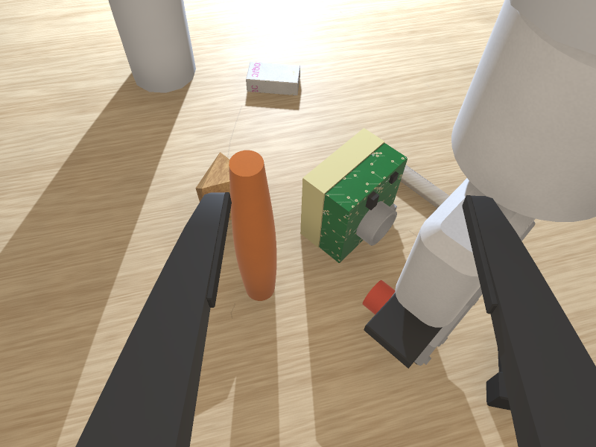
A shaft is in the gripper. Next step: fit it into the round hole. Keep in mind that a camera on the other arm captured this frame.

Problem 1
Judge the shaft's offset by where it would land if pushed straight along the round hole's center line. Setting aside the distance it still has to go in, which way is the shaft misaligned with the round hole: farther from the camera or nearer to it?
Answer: Nearer
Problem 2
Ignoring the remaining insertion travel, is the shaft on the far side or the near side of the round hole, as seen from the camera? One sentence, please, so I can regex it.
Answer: It is on the near side.
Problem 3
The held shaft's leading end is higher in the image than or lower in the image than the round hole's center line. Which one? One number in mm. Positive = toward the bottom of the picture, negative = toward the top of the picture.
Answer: 38.7
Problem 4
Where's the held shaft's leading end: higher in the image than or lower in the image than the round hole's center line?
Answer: lower
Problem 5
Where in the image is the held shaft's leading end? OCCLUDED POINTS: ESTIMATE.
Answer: [372, 292]
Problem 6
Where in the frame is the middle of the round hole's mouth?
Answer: [384, 229]
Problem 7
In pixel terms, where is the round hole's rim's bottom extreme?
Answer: [373, 243]
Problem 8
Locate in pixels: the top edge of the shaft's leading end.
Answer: [381, 280]
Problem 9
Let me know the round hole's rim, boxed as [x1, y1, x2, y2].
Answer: [372, 214, 395, 243]
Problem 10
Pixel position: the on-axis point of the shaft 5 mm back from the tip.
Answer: [378, 297]
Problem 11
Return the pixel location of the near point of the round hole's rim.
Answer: [381, 225]
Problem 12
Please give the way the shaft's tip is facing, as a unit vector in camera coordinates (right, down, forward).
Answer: [-0.73, -0.57, 0.37]
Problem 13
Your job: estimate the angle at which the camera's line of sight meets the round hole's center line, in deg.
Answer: 77
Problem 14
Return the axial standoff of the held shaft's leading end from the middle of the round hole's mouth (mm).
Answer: 22.6
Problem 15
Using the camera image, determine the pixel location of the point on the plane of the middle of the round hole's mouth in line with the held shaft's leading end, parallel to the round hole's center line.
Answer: [345, 271]
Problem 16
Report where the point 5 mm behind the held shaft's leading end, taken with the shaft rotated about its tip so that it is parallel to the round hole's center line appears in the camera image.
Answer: [378, 297]
